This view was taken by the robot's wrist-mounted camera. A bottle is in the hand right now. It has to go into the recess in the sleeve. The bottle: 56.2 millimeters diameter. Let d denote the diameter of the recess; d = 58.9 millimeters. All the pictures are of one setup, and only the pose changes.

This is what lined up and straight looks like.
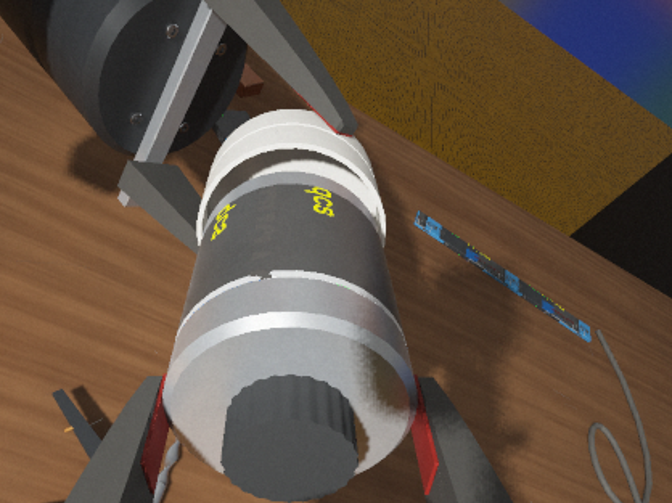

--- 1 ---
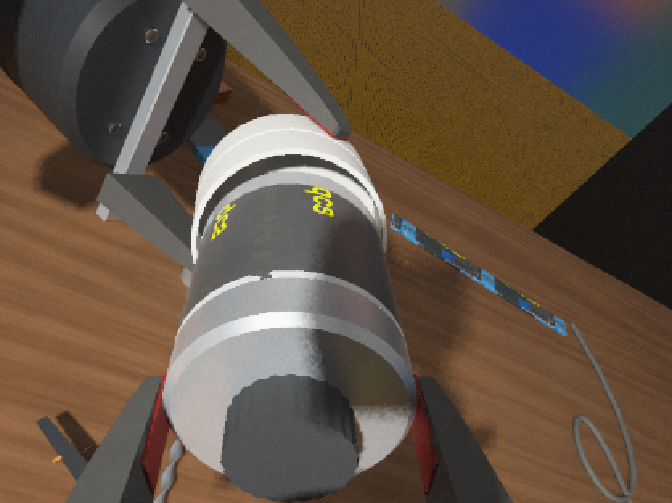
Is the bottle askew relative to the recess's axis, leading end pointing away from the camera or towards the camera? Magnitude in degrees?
0°
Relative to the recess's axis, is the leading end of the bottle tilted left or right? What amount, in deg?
right, 5°
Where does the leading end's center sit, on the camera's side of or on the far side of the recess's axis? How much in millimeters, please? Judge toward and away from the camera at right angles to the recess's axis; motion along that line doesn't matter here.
far side, 1.3 mm
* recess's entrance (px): (290, 249)

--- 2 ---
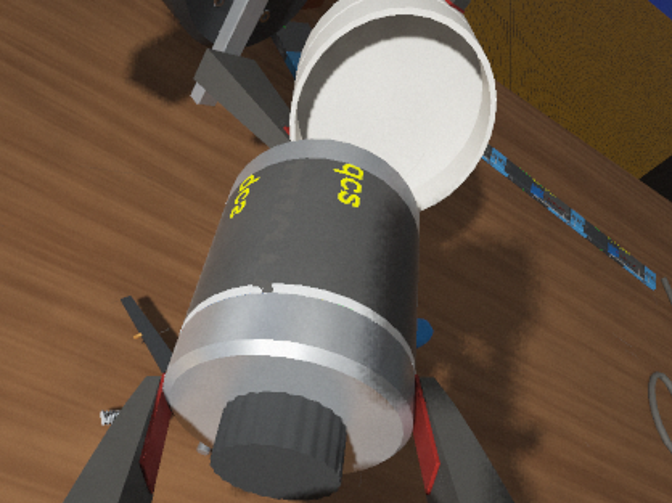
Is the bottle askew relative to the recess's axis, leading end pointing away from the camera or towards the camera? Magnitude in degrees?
towards, 7°
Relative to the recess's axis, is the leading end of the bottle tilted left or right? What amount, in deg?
right, 6°
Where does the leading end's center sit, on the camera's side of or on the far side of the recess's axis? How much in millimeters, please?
far side, 13.2 mm
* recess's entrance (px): (389, 128)

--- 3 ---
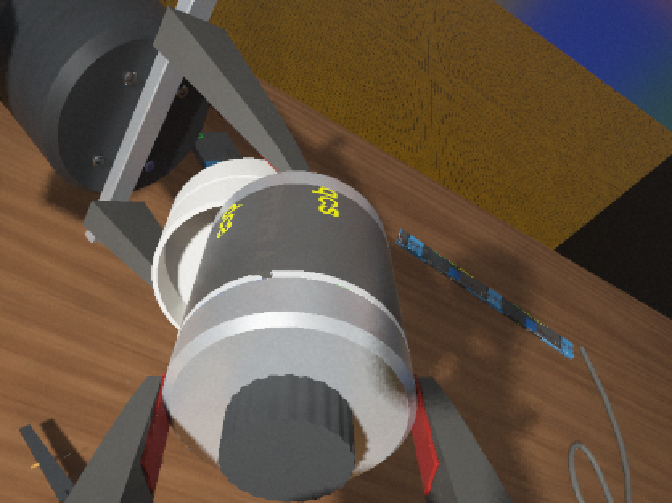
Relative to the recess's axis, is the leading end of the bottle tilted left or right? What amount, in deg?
right, 2°
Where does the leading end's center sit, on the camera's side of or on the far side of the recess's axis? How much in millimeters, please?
camera's side, 13.5 mm
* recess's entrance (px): (246, 288)
